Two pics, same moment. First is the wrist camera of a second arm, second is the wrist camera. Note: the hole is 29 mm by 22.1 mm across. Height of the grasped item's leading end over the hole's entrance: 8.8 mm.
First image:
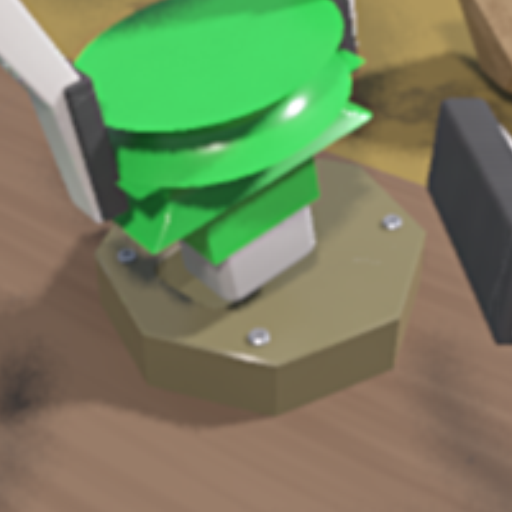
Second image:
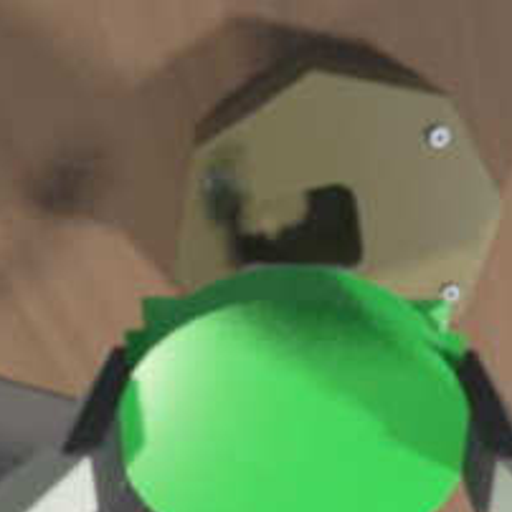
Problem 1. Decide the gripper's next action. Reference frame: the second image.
Tilt the grasped item's tail end 5.4 deg to the right and 6.6 deg further from the camera, pivoting on its tip. Roll it 10.9 deg anticlockwise, as seen from its tail end. Shift the grasped item 4.1 mm to the right and 11.0 mm nearer to the camera. Then push it straight in.
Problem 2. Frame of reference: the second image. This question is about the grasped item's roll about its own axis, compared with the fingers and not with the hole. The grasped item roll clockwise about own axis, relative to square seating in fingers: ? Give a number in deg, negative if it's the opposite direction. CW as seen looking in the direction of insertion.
0.0
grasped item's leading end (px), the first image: [250, 258]
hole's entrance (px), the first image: [224, 258]
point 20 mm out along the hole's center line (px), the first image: [222, 191]
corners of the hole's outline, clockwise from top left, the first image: [147, 269], [230, 209], [300, 246], [217, 312]
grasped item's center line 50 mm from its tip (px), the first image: [209, 69]
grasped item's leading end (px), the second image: [294, 299]
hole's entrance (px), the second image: [297, 237]
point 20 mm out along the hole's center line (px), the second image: [308, 277]
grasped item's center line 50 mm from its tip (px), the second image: [293, 426]
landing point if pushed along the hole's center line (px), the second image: [290, 281]
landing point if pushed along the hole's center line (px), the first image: [250, 286]
